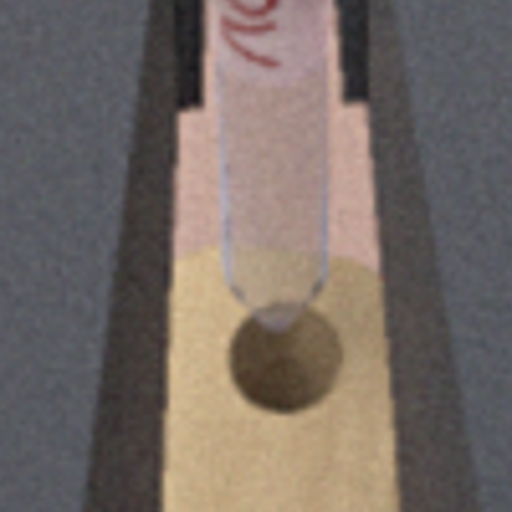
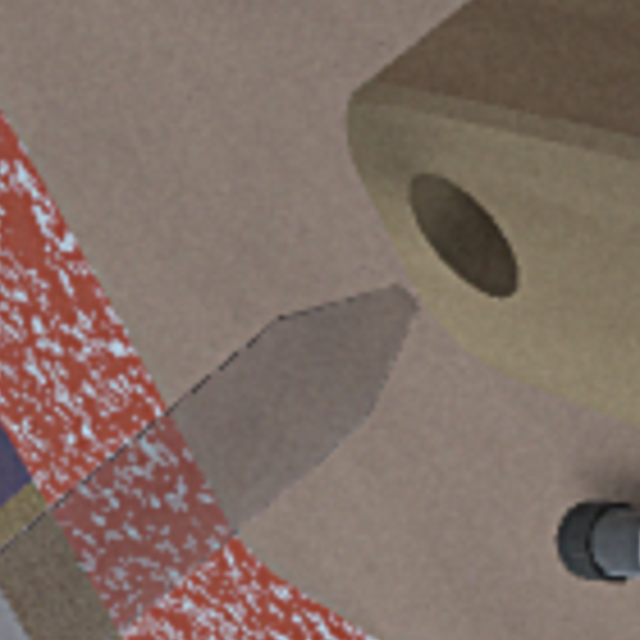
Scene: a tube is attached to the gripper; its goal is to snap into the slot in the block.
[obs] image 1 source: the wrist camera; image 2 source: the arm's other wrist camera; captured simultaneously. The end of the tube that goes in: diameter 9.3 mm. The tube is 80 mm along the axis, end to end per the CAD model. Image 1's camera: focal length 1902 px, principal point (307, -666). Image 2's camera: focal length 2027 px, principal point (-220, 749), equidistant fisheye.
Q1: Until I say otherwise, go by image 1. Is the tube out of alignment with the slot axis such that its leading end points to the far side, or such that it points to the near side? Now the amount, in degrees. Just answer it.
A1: 0 degrees
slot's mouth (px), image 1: (284, 356)
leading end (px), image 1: (277, 319)
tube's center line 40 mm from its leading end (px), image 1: (271, 30)
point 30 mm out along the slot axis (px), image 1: (281, 155)
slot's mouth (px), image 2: (463, 236)
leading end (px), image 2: (405, 298)
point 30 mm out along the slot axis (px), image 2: (151, 500)
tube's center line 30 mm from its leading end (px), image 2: (84, 571)
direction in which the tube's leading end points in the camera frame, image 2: [0.77, -0.64, 0.03]
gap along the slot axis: 6.6 mm
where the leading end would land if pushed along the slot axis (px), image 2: (470, 243)
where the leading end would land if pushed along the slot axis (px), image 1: (278, 360)

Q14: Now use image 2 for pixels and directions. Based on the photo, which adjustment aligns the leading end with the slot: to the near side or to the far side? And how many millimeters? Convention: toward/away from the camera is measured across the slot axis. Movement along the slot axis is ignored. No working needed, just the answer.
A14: 0.0 mm
